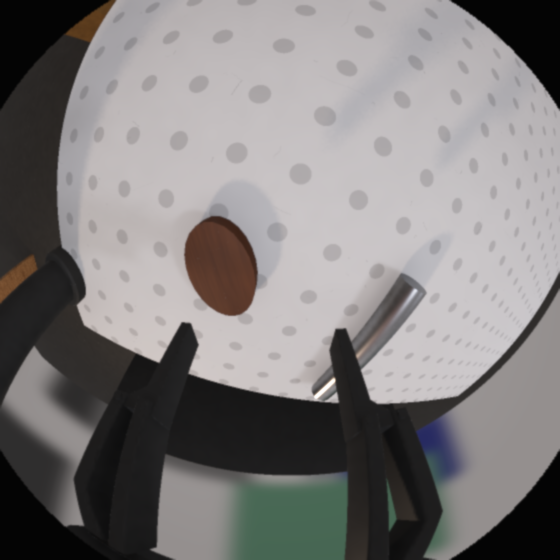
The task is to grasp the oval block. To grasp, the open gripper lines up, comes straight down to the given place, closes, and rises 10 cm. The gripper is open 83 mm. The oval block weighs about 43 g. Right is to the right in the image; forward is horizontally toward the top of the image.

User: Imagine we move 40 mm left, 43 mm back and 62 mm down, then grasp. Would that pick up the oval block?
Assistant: No
